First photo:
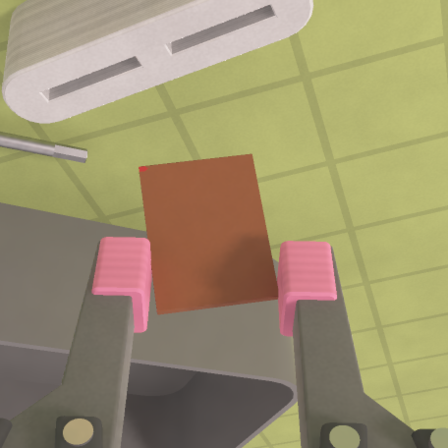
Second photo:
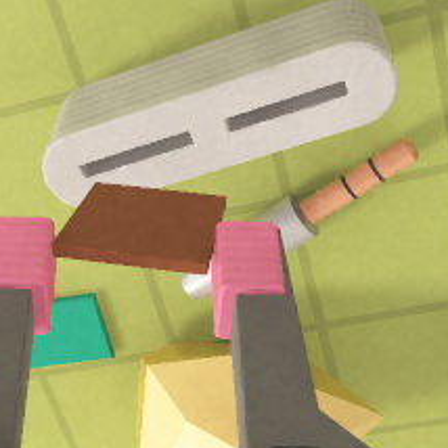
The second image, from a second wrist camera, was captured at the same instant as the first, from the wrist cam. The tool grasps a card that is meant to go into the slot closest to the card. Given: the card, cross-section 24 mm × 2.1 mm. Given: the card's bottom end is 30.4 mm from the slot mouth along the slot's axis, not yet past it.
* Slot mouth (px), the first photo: (219, 31)
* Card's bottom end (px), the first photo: (195, 162)
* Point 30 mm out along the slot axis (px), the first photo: (230, 129)
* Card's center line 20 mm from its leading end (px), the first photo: (209, 249)
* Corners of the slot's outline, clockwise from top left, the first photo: (165, 45), (270, 5), (275, 16), (172, 55)
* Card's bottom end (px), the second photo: (160, 194)
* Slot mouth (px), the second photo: (136, 155)
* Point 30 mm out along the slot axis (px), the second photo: (121, 231)
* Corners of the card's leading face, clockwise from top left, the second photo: (95, 181), (226, 195), (225, 206), (95, 192)
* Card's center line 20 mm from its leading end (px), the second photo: (141, 232)
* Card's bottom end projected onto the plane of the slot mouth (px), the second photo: (171, 119)
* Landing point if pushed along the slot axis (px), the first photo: (188, 62)
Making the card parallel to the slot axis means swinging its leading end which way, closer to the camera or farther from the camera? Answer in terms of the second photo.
Closer
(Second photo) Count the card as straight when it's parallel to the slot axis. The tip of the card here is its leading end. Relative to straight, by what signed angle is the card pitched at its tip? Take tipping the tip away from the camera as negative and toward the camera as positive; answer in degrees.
-11°
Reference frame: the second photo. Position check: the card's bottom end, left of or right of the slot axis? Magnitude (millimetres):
5.9 mm right
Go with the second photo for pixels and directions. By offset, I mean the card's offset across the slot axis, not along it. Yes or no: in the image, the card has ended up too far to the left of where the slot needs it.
No
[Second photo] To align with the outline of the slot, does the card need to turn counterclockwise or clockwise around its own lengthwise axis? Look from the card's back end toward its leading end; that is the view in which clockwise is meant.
Counterclockwise
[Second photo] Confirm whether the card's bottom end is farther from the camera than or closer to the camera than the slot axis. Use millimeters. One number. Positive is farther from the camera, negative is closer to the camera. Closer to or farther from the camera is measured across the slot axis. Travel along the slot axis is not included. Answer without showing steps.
-9.8
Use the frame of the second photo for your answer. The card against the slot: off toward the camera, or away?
toward the camera
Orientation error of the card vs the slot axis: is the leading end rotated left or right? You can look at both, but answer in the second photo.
Right
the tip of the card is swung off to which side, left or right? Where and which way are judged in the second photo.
right
